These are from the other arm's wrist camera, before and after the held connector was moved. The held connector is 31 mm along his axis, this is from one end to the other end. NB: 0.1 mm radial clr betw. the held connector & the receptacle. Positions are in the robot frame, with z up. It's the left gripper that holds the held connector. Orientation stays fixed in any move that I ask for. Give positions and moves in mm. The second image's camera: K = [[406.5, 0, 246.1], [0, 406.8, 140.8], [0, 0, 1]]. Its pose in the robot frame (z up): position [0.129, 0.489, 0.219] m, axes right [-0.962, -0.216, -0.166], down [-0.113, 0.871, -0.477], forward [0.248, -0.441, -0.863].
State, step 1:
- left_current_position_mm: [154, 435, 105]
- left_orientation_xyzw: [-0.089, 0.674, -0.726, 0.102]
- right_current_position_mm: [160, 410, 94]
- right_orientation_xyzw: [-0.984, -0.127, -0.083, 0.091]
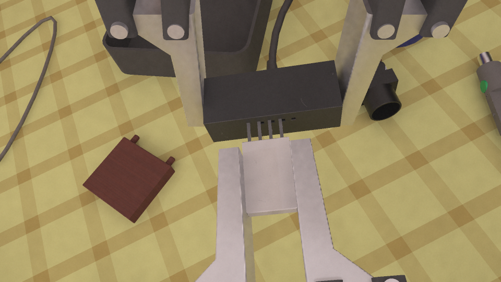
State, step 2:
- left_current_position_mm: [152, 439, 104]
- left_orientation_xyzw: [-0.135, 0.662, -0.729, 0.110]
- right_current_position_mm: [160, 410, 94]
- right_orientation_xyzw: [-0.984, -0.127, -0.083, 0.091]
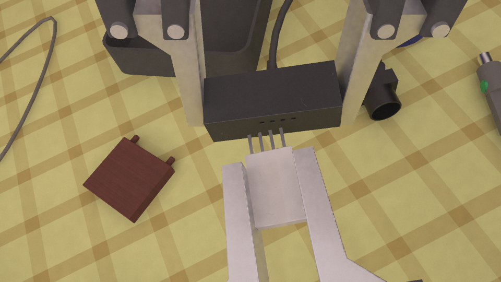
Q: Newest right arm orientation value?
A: [-0.984, -0.127, -0.083, 0.091]
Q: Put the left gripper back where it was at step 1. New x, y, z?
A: [154, 435, 105]
